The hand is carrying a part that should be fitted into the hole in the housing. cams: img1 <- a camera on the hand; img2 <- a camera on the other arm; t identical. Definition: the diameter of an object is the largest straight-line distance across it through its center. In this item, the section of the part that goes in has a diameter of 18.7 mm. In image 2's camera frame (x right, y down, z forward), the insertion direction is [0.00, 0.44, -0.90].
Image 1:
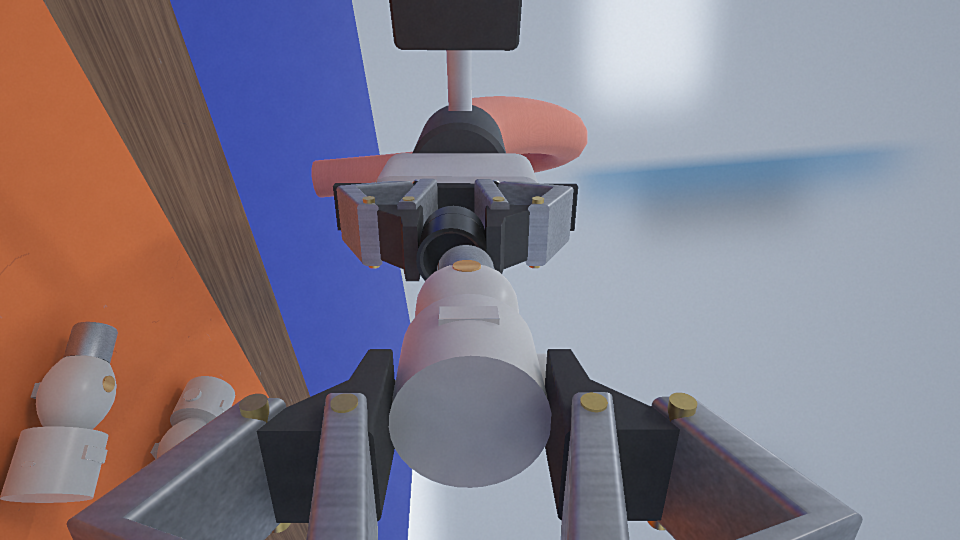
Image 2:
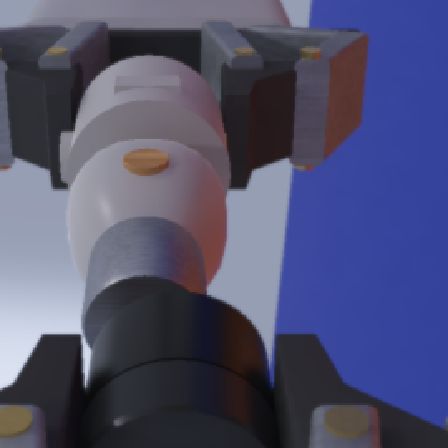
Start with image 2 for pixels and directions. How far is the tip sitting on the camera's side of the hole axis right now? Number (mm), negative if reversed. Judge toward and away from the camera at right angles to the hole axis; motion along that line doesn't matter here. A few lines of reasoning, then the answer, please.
Image 2: tip at (145, 328), hole at (179, 368)
Image 1: tip at (465, 270), hole at (451, 261)
Let g be the gap along the axis, d the offset away from image 2's camera, and s the offset to the right in image 2
s ≈ -4.9 mm
In image 2 it looks 5.6 mm out along the axis: 0.58 g - 0.81 d - 0.03 s = 5.6
In image 1 it looks 2.7 mm out along the axis: 0.41 g + 0.9 d + 0.12 s = 2.7
Solving: g = 8.9 mm, d = -0.4 mm
Answer: 0.4

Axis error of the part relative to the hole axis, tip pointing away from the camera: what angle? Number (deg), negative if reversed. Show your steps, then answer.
Tip at (145, 328)
50 mm back along its center line: (148, 178)
If it were straight, that would be at (155, 186)
The difference has a component of 8.1 px towards the camera
At about 4.72 px/mm, that's 8.1 / 4.72 = 1.7 mm
Its back end leans asin(1.7 / 50) = 2° that way, so its tip points away from the camera
Answer: 2

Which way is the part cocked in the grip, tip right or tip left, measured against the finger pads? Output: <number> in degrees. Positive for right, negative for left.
1

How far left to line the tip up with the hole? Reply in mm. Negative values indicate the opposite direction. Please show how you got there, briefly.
Tip at (145, 328), hole at (179, 368)
Gap along the axis ≈ 8.9 mm
Pushed straight in, it lands at (143, 364)
Its miss has a component of 36.2 px left
Scale that way ≈ 7.39 px/mm
Offset = 36.2 / 7.39 = 4.9 mm
Answer: -4.9

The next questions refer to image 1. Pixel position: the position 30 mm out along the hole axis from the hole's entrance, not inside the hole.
(448, 303)

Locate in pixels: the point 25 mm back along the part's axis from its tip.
(466, 305)

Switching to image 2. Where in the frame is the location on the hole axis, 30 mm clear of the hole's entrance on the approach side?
(179, 261)

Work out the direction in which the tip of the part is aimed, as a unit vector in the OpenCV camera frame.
[0.02, 0.47, -0.88]

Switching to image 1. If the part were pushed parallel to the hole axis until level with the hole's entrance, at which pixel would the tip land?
(465, 259)

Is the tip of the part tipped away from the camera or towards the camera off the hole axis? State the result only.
away
